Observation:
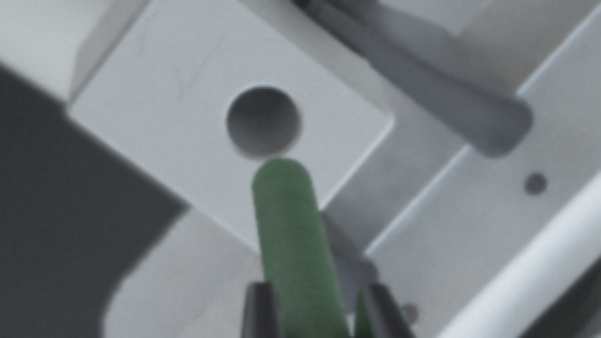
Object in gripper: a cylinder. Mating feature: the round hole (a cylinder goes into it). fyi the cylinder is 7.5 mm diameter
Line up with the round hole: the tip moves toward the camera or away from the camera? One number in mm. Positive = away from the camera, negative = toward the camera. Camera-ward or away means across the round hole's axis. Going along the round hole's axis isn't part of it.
-2.5
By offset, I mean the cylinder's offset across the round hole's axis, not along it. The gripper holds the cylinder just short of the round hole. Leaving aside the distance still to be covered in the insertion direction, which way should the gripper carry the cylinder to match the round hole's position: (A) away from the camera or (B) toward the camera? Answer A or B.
B
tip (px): (281, 186)
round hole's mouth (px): (262, 122)
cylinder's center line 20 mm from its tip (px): (294, 249)
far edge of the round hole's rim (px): (270, 156)
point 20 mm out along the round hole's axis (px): (273, 174)
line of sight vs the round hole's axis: 18°
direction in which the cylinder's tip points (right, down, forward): [-0.01, -0.43, 0.90]
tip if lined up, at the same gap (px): (272, 168)
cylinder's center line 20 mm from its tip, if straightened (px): (296, 250)
